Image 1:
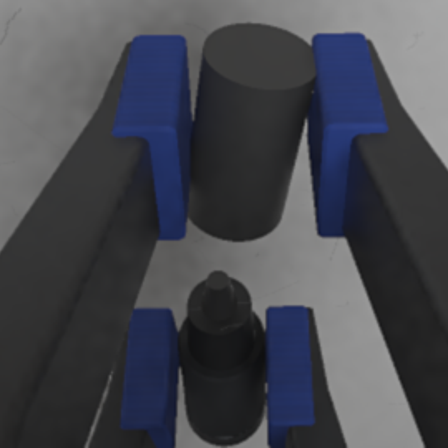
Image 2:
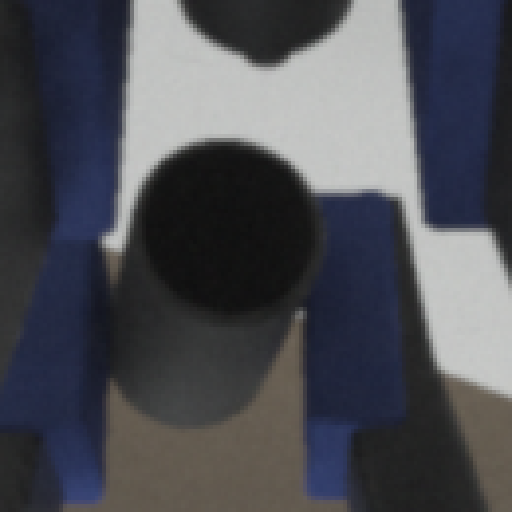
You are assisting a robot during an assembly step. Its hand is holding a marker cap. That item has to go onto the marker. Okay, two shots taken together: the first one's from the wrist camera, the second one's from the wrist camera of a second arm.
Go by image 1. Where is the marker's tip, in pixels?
(217, 279)
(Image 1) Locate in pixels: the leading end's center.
(233, 203)
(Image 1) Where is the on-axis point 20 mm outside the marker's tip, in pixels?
(213, 215)
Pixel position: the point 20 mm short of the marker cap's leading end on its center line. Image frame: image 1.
(250, 113)
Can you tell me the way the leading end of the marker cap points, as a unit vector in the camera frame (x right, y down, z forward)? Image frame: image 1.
[-0.15, 0.83, 0.54]
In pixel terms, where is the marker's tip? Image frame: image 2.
(266, 44)
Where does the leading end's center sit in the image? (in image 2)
(228, 227)
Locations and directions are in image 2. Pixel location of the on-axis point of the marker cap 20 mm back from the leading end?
(201, 304)
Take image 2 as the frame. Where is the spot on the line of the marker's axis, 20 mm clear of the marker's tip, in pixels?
(269, 170)
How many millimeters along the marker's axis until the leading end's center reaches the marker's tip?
26.0 mm
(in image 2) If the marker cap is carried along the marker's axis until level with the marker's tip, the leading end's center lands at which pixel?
(219, 71)
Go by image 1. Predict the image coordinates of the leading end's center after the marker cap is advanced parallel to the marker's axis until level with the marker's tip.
(236, 289)
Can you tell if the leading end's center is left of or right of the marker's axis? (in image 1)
right
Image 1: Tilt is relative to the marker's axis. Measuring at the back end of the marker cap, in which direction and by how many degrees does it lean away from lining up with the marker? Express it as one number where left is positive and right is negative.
-9°
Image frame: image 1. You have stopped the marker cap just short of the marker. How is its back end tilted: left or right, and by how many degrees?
Right, 9°
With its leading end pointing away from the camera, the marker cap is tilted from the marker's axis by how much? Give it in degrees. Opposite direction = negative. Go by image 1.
-4
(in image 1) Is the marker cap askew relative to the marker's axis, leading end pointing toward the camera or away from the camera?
toward
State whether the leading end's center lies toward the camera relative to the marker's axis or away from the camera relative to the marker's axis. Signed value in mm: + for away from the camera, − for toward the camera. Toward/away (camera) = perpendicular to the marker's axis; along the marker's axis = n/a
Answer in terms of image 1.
-2.5
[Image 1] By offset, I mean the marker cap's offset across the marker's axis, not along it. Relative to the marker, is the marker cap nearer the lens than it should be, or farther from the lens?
Nearer
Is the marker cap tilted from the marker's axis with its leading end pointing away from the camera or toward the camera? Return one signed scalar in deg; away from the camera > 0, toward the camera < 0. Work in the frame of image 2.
-5
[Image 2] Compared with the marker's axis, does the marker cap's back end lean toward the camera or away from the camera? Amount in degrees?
5° away
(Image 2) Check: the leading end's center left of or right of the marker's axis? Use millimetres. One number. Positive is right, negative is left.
-3.7
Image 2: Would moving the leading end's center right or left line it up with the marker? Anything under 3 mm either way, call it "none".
right
